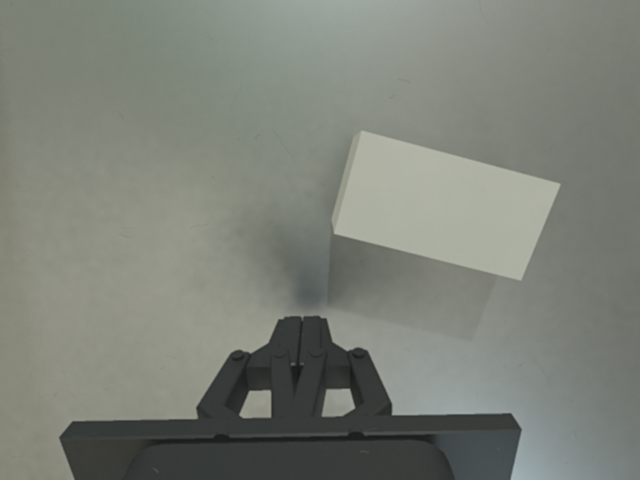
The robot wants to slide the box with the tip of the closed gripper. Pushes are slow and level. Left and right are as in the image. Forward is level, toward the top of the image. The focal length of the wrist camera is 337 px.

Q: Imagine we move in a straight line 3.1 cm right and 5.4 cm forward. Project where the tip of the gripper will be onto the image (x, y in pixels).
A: (379, 207)

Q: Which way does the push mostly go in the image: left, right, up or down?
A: up

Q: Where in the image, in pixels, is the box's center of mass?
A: (431, 203)

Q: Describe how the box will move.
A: It slides, and turns clockwise by about 15° (seen from above).

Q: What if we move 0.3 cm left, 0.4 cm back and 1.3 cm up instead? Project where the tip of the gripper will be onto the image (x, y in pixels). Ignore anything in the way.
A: (295, 351)
